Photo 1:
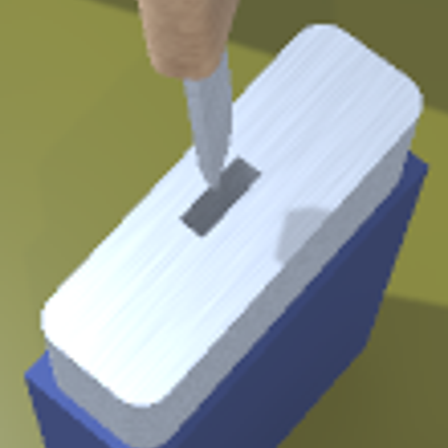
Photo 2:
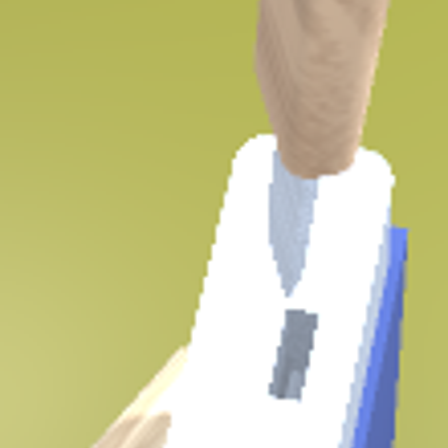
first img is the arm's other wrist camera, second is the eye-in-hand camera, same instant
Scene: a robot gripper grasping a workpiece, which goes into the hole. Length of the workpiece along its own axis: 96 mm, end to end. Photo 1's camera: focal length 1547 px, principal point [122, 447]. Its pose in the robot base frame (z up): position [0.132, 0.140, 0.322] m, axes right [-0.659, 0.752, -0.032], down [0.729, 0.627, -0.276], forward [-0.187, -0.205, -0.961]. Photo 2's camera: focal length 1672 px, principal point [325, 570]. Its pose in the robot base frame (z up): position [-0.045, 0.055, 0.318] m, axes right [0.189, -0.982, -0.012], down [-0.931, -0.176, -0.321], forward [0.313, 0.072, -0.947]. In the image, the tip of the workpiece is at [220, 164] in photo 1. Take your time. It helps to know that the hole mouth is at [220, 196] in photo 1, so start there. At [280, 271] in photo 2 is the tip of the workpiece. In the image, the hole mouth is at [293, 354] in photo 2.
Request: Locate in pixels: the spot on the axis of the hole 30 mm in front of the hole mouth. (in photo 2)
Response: [286, 243]
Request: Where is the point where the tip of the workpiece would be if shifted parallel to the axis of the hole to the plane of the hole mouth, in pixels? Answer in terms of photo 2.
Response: [285, 333]
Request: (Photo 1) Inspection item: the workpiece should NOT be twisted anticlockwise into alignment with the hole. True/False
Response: True
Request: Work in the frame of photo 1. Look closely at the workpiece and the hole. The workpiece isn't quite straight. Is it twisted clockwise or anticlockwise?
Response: anticlockwise
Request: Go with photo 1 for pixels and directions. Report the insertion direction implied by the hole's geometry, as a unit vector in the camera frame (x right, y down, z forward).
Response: [0.03, 0.28, 0.96]
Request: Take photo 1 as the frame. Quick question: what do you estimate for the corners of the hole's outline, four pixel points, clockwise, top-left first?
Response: [238, 155], [262, 174], [202, 238], [178, 219]
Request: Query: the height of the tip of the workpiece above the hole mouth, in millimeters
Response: 17.4
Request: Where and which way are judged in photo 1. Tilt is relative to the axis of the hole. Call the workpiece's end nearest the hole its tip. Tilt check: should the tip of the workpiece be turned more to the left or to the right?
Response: left
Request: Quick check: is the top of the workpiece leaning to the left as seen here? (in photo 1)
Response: Yes.
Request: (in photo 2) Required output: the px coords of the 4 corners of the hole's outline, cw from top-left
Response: [286, 307], [320, 312], [301, 402], [266, 396]
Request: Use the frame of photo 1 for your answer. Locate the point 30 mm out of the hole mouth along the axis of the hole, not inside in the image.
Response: [227, 97]
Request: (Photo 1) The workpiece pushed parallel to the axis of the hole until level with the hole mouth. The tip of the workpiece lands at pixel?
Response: [217, 217]
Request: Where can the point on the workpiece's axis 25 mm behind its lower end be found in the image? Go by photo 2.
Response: [296, 161]
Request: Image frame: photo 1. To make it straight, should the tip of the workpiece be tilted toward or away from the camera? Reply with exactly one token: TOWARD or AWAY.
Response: AWAY
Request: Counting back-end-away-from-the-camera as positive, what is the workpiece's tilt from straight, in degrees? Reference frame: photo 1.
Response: 2 degrees
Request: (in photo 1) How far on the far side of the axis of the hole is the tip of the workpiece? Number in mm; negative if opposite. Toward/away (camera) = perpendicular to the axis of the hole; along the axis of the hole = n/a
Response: -3.4
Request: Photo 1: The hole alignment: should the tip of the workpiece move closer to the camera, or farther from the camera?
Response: farther
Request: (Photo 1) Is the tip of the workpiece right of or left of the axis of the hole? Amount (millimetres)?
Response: 0.3 mm left
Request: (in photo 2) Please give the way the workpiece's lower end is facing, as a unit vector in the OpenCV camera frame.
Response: [-0.10, 0.33, 0.94]
